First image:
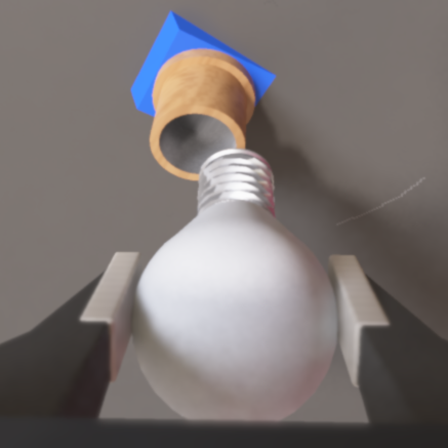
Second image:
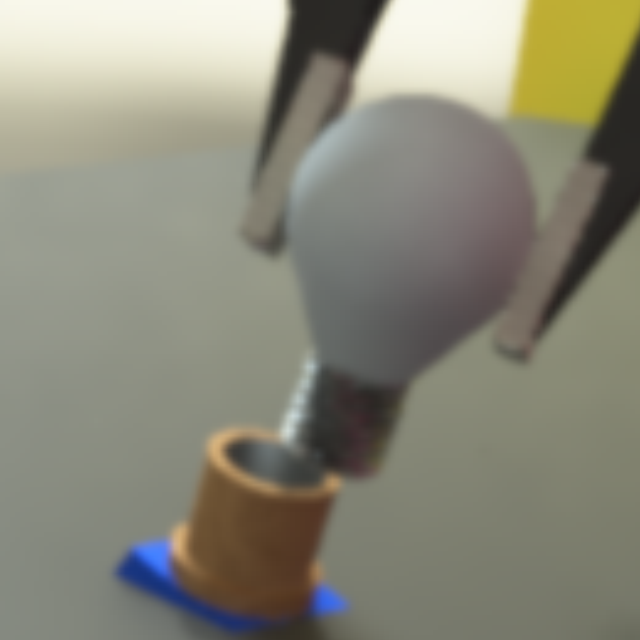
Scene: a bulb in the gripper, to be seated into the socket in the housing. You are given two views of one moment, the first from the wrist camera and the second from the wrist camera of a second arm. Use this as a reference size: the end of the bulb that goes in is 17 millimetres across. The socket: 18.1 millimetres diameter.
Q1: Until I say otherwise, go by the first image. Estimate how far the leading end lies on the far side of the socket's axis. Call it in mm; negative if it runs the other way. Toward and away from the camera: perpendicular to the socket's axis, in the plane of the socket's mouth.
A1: 2.3
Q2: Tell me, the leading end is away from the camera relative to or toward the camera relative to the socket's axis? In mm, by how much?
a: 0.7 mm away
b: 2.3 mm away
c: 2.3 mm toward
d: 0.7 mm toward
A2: b
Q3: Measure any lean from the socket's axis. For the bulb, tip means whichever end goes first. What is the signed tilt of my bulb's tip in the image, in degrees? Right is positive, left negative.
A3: -2°
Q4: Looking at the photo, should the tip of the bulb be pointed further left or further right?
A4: It should be pointed further right.
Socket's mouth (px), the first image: (197, 144)
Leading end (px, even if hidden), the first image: (236, 174)
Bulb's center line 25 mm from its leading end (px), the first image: (235, 260)
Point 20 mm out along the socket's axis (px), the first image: (188, 204)
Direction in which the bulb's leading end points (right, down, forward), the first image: [0.02, -0.63, 0.78]
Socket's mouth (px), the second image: (274, 462)
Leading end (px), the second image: (331, 454)
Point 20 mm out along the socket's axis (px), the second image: (308, 349)
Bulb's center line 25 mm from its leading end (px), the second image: (381, 309)
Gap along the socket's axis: 6.5 mm
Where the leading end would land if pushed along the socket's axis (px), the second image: (320, 490)
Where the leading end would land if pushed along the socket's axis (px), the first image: (237, 156)
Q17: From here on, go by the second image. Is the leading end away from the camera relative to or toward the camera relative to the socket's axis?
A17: Toward
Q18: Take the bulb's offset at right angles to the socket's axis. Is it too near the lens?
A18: Yes
